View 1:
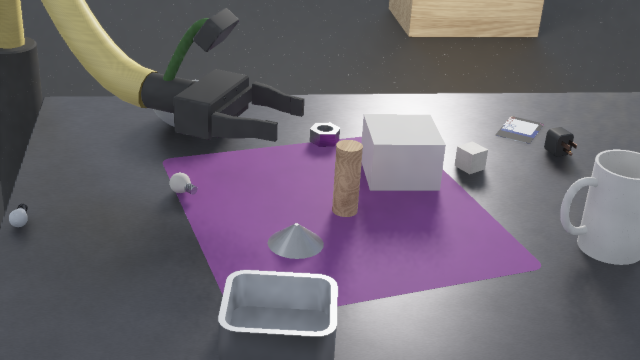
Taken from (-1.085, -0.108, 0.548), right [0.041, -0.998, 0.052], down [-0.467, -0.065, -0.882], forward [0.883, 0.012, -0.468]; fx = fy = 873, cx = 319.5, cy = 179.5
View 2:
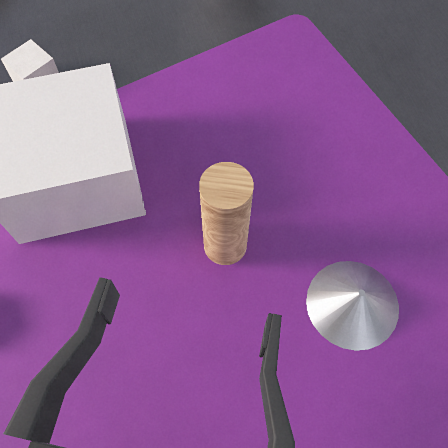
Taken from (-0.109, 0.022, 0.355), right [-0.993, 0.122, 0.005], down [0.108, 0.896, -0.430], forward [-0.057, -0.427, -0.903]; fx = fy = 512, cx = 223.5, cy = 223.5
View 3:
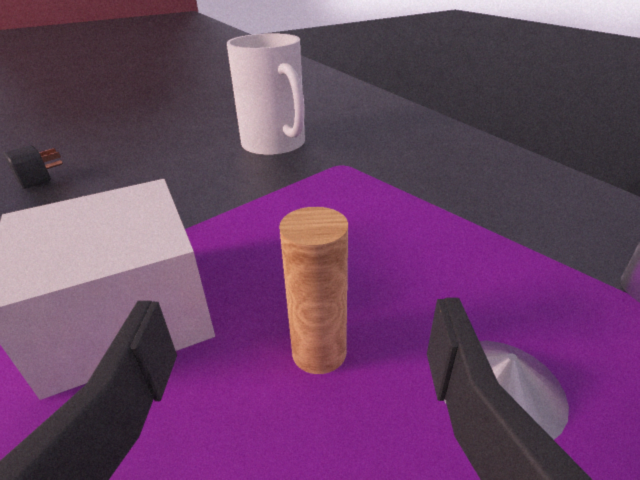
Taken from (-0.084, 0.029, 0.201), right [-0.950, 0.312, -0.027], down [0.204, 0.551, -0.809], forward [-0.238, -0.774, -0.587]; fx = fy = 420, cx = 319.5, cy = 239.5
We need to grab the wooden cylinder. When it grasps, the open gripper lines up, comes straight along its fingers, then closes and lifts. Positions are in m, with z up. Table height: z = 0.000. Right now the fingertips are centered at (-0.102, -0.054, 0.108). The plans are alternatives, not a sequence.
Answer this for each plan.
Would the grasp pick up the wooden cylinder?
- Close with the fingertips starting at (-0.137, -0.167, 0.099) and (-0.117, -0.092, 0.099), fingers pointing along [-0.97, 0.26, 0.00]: Yes
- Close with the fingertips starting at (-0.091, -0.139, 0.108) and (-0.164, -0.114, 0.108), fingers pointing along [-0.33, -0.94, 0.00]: No
